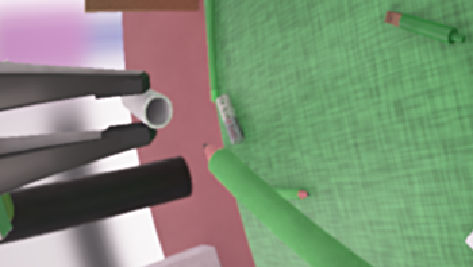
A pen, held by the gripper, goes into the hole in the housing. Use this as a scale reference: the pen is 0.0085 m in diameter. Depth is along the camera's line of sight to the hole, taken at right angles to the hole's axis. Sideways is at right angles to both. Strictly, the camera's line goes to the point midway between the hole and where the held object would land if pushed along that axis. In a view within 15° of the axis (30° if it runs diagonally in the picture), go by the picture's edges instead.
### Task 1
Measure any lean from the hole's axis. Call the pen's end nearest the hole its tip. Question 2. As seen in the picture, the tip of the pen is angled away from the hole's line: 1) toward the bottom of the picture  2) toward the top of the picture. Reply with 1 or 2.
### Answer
2
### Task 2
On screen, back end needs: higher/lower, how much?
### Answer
Higher, 9°
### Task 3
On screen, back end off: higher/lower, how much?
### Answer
Lower, 9°
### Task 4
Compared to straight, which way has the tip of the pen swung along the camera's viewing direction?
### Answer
Toward the camera
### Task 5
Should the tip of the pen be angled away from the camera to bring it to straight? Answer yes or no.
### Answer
yes
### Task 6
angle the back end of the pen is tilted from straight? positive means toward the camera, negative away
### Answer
-9°
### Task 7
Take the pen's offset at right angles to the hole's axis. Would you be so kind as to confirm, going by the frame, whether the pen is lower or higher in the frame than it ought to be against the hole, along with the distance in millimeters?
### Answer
Lower, 2 mm
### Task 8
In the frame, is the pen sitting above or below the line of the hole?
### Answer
Below
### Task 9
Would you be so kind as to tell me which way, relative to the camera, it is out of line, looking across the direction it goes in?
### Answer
Toward the camera
